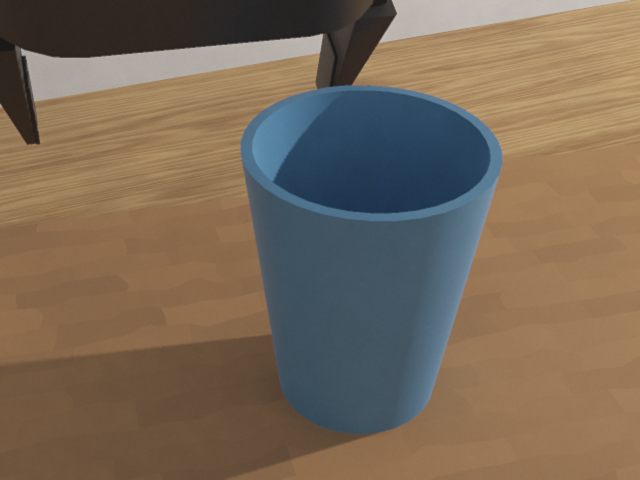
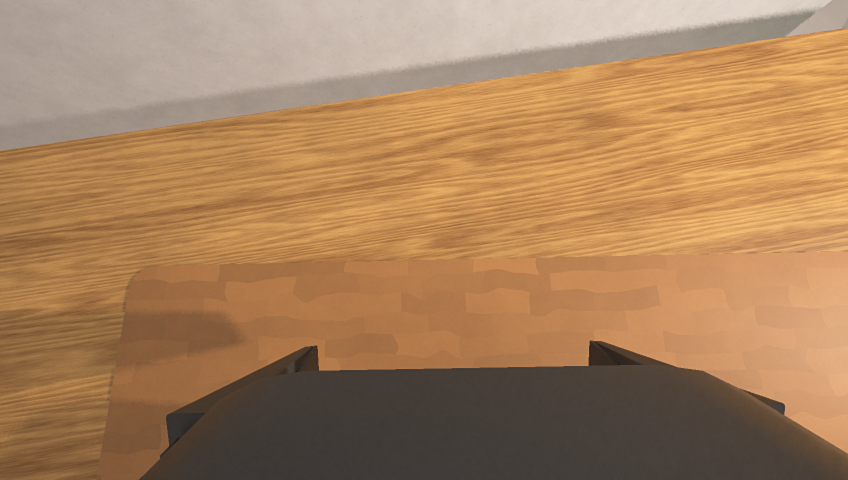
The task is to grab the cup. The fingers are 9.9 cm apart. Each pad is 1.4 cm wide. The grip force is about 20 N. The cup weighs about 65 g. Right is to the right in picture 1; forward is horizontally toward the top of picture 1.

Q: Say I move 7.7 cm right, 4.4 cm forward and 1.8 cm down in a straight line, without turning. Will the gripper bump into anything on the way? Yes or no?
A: No
